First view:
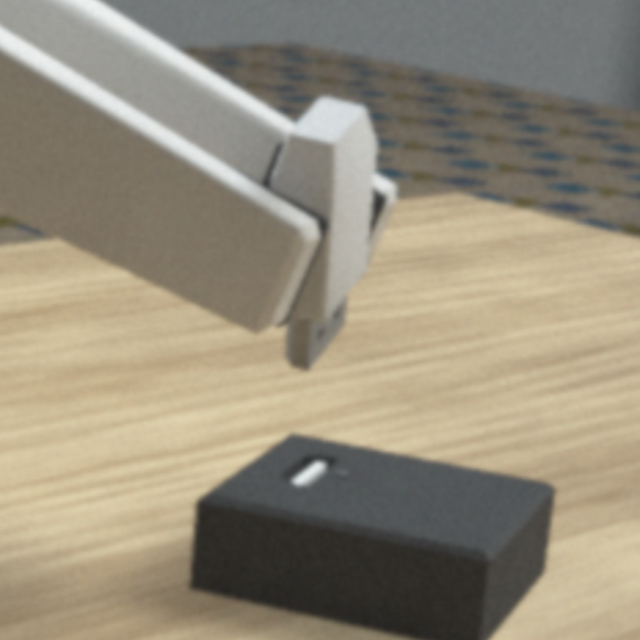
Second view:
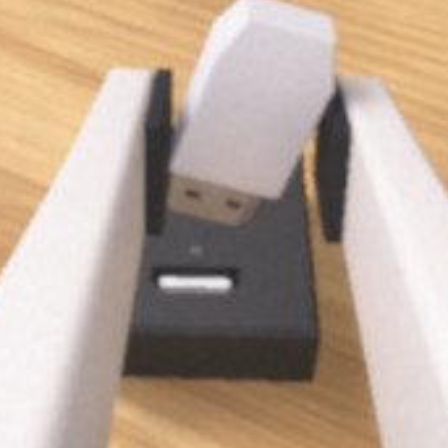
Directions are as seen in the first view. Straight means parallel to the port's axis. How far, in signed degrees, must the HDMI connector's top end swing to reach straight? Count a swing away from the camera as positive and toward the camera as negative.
+17.8°

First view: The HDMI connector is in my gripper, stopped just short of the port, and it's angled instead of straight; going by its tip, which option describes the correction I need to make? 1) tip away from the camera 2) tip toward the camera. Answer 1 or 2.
2

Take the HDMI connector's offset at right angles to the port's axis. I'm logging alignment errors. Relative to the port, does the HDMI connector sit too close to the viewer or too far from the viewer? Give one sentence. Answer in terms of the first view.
It sits too close to the viewer.

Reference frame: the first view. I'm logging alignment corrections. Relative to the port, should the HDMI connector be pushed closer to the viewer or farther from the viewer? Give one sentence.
It should be pushed farther from the viewer.

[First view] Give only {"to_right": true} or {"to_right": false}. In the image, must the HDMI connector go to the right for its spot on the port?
{"to_right": true}

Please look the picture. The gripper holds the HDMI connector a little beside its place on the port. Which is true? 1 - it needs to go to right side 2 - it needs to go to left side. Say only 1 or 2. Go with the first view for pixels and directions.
1

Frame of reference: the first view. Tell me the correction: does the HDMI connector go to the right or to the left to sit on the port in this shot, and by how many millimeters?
To the right, 1 millimeter
